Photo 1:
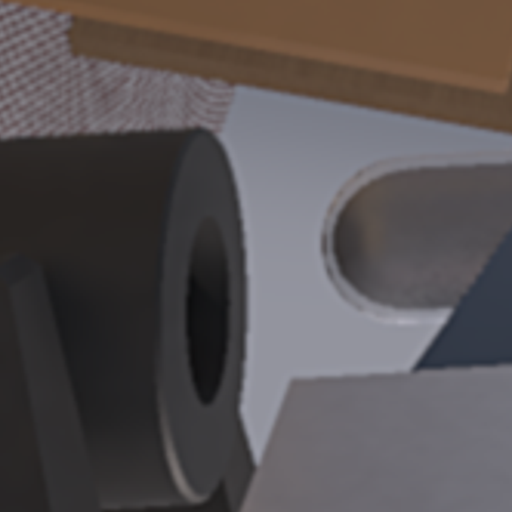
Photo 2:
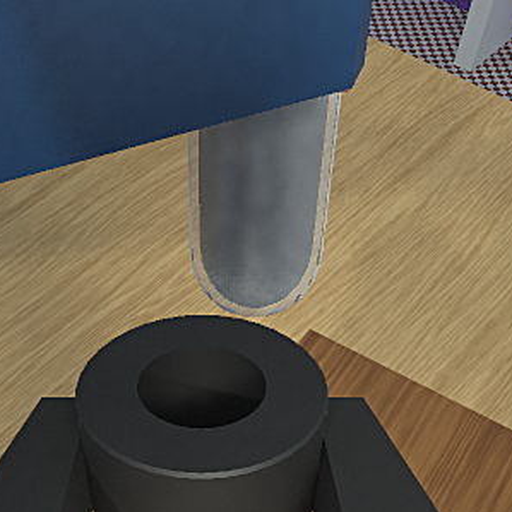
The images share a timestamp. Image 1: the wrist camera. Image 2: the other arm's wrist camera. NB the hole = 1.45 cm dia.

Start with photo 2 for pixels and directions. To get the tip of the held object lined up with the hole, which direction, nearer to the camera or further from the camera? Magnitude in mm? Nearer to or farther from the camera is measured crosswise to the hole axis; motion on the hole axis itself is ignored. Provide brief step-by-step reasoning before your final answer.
Photo 2: tip at (252, 305), hole at (201, 384)
Photo 1: tip at (323, 243), hole at (209, 309)
Let g be the gap along the axis, d the offset away from photo 2's camera, and s the offset to the right in photo 2
s ≈ 5.4 mm
In photo 2 it looks 8.5 mm out along the axis: 0.77 g + 0.63 d - 0.03 s = 8.5
In photo 1 it looks -4.7 mm across the axis (down is positive): -0.98 d - 0.21 s = -4.7
Solving: g = 8.3 mm, d = 3.6 mm
Final answer: 3.6 mm nearer
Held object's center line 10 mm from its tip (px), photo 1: (446, 236)
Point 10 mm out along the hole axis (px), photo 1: (337, 301)
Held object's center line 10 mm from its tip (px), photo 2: (257, 218)
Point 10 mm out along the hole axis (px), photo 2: (201, 309)
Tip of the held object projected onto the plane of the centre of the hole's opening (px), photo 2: (249, 365)
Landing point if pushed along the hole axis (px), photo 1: (223, 249)
